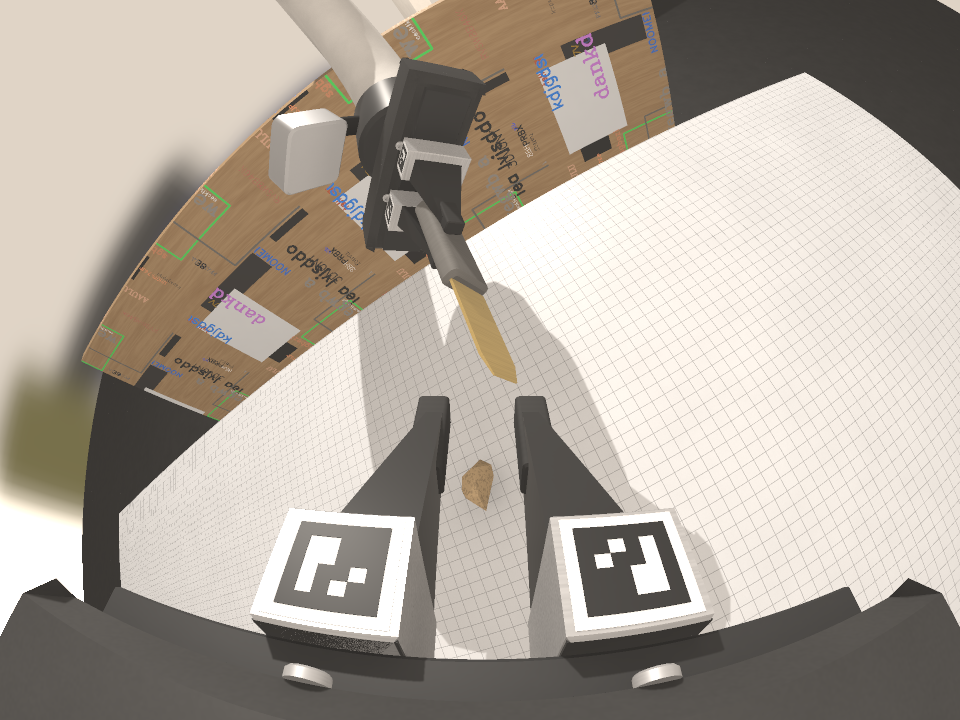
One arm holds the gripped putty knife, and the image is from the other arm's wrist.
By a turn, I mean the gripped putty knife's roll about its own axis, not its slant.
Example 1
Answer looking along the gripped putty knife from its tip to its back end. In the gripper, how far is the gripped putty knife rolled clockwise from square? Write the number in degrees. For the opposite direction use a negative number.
29
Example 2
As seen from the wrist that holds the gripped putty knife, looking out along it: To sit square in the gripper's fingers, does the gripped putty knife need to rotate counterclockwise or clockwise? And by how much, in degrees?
29° clockwise
